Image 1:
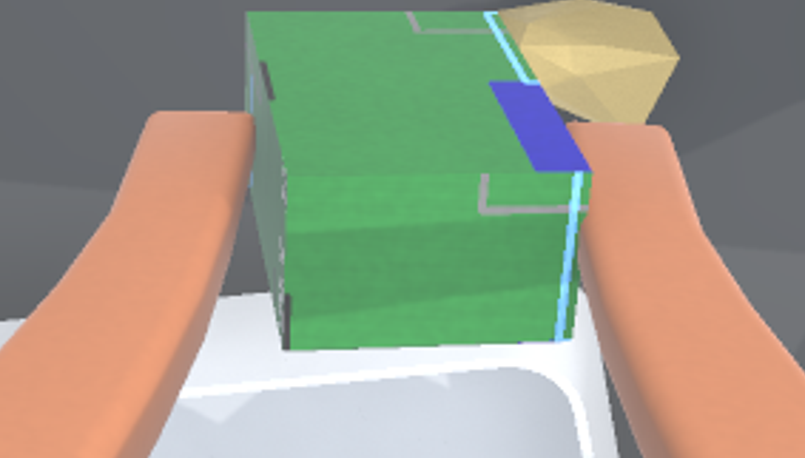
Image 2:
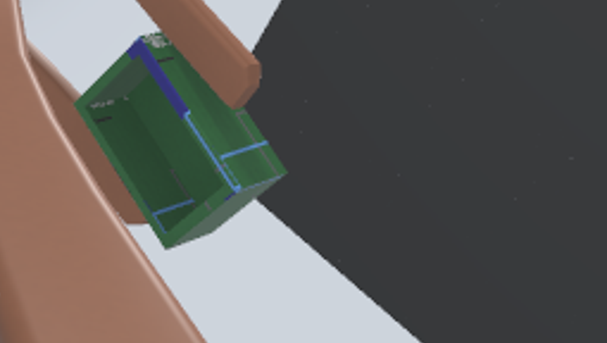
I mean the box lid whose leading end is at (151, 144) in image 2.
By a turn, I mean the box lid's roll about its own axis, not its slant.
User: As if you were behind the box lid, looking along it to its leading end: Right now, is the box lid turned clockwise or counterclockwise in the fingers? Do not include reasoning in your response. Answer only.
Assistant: Counterclockwise
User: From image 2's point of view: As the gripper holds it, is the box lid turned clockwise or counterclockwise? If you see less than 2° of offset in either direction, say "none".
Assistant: Clockwise
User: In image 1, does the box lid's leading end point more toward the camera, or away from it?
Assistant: Away
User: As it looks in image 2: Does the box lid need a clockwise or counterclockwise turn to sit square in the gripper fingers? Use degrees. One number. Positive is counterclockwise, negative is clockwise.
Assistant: 10
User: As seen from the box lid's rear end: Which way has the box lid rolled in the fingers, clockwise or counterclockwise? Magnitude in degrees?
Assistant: 10° counterclockwise
